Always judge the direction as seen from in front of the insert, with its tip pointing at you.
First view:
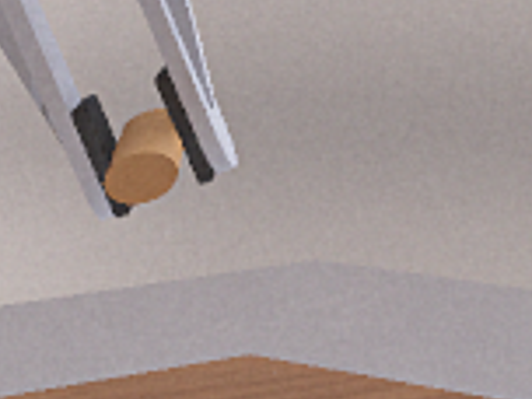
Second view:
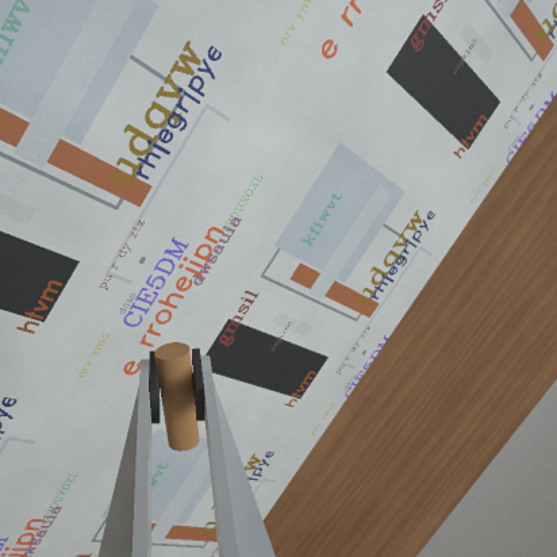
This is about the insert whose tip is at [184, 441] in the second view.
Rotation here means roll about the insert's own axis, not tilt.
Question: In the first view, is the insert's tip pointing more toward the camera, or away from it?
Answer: Toward
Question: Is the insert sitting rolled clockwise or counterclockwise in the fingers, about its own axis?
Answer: Clockwise
